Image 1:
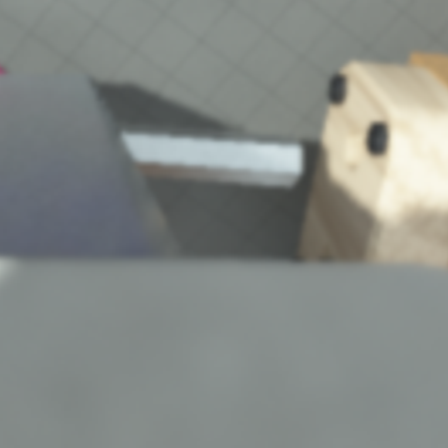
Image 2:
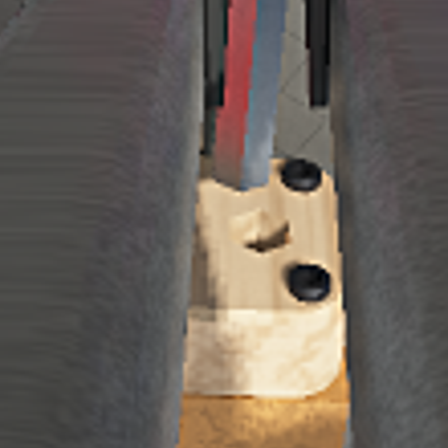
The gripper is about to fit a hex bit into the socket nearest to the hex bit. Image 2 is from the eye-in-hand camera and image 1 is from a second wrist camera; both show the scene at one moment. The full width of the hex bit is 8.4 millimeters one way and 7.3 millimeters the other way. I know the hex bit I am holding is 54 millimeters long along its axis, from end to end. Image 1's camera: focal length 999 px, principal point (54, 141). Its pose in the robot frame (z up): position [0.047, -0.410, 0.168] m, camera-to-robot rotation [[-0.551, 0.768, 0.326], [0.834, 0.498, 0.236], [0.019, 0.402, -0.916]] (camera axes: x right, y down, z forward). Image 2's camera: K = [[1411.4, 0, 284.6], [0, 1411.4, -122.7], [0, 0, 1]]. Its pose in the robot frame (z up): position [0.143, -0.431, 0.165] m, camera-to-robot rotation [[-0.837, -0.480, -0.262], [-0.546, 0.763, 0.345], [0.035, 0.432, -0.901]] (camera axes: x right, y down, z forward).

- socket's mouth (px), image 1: (354, 146)
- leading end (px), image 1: (296, 161)
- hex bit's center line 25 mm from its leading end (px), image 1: (147, 150)
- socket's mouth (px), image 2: (260, 230)
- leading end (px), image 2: (240, 175)
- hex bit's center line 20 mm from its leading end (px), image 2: (252, 43)
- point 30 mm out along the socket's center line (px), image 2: (279, 37)
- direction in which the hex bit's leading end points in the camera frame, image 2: [-0.09, 0.90, 0.43]
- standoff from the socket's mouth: 9 mm
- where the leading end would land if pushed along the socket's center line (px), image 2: (235, 232)
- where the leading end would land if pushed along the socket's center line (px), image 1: (350, 165)

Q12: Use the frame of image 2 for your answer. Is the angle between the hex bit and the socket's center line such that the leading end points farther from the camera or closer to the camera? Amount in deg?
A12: 0°

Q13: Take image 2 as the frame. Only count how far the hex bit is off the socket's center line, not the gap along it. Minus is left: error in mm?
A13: -3 mm

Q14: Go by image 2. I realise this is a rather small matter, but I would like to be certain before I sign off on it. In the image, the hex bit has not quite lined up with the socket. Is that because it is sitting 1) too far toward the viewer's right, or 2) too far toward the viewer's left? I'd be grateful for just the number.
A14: 2

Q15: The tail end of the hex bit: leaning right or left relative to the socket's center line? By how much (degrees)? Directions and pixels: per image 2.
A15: 0°

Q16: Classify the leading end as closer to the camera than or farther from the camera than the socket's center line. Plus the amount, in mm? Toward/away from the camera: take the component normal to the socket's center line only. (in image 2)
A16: closer, 1 mm

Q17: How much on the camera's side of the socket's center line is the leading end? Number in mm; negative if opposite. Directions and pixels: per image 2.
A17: +1

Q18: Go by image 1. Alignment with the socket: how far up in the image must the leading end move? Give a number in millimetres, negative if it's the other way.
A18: +3

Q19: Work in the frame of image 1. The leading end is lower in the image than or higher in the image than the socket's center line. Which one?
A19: lower
